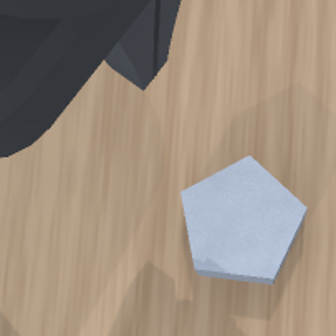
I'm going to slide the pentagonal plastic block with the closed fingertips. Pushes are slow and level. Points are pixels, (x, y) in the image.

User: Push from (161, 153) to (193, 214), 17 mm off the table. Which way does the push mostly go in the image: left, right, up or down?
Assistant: down

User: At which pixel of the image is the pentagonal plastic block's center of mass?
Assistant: (241, 225)

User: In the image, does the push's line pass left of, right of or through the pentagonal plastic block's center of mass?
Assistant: Left of it

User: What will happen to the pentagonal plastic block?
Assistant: It slides, and turns counterclockwise by about 20° (seen from above).
